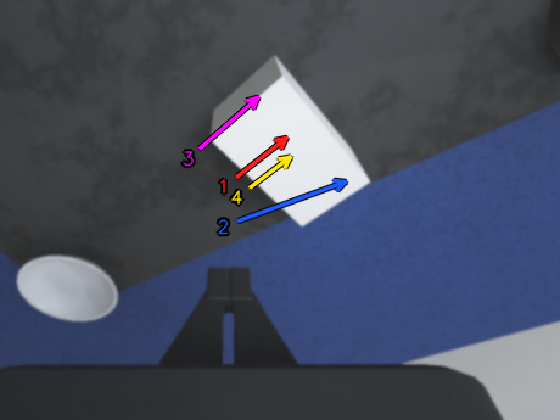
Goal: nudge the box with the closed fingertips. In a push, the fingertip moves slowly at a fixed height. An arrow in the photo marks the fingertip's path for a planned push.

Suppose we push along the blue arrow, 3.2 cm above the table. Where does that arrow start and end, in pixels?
From (238, 220) to (345, 181)

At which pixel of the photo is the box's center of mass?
(288, 144)

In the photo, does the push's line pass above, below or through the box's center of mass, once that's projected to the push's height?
Below it

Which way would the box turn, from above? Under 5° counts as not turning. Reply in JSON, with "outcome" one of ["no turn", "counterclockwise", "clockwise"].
{"outcome": "counterclockwise"}
